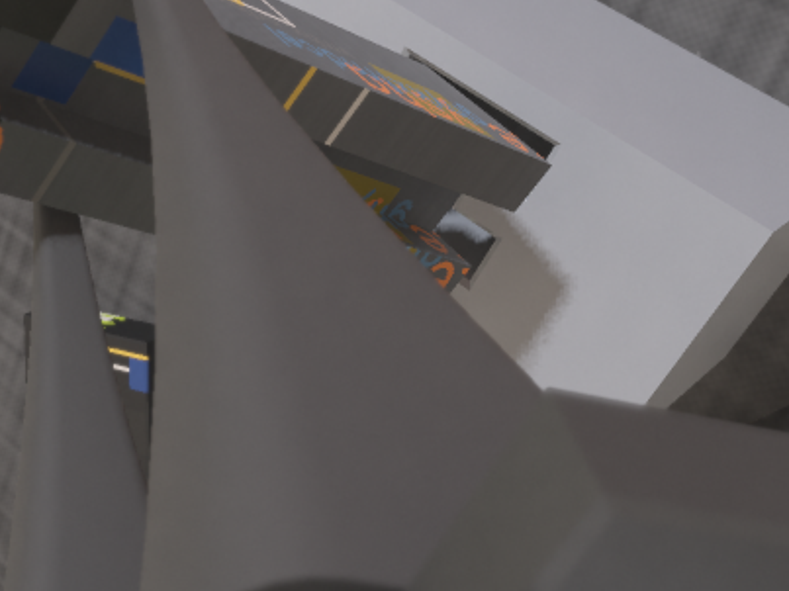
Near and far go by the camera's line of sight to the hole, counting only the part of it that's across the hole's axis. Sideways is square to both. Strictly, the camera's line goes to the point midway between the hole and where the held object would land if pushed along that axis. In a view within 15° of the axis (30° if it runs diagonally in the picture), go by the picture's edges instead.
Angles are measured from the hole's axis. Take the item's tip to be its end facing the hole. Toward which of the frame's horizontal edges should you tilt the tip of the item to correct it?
Toward the top edge
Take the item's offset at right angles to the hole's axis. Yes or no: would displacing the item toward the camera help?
No
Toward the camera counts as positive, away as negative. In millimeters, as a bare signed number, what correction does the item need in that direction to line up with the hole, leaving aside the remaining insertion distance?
-7.5
